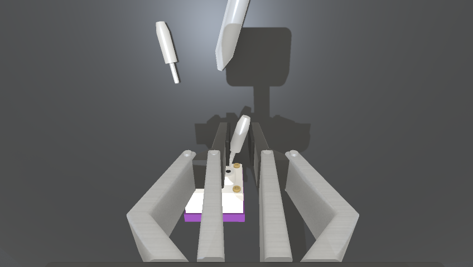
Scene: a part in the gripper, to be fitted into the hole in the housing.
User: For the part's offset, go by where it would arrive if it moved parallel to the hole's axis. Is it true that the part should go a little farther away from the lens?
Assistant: No
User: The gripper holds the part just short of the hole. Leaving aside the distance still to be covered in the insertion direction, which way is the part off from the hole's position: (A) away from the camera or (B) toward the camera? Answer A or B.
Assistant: A
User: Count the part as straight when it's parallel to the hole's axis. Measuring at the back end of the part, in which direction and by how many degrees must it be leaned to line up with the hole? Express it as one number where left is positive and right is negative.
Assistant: +18°
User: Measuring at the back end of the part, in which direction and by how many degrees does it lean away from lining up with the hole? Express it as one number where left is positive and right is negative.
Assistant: -18°
